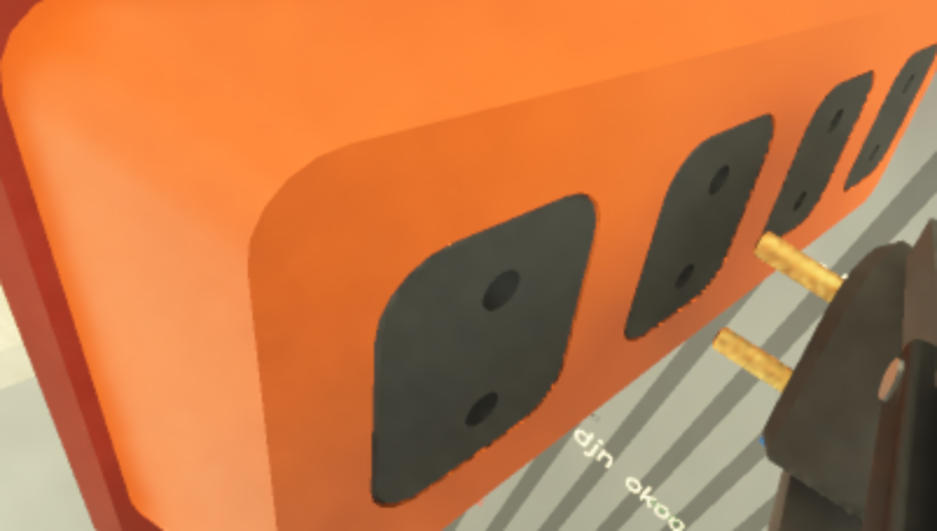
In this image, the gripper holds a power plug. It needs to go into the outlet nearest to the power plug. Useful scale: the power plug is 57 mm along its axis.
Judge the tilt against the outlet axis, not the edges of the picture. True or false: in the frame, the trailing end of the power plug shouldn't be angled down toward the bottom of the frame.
False
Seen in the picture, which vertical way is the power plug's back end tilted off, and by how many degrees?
Up, 2°
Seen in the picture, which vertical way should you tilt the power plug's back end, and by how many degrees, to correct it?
Down, 2°
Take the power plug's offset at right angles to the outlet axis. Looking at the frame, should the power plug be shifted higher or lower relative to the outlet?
Higher
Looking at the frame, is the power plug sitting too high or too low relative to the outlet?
Too low
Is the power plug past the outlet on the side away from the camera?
Yes
